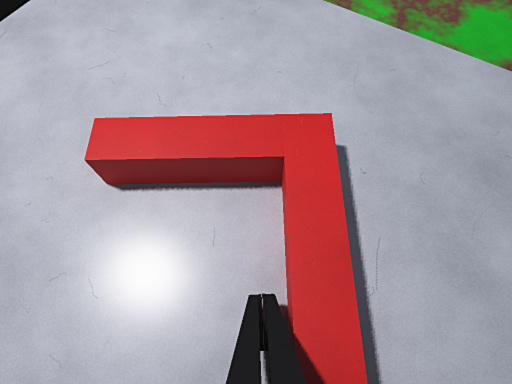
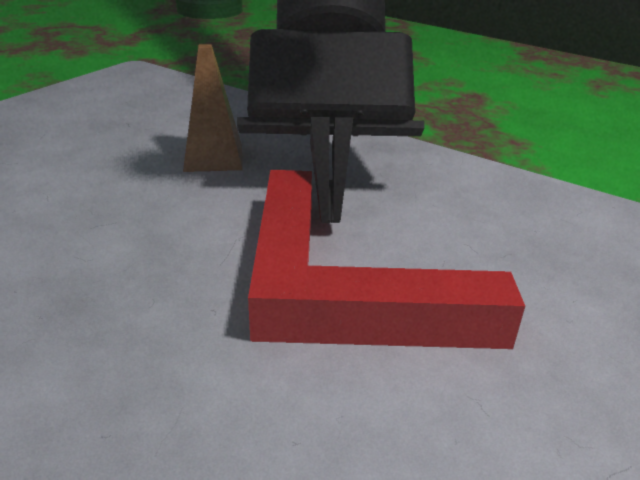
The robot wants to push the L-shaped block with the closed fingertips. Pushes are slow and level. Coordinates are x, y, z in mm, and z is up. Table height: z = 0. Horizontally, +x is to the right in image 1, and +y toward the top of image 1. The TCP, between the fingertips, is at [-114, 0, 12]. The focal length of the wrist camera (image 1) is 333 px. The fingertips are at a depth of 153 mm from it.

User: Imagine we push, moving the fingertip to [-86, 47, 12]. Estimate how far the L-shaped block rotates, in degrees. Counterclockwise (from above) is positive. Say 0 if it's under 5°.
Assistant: 22
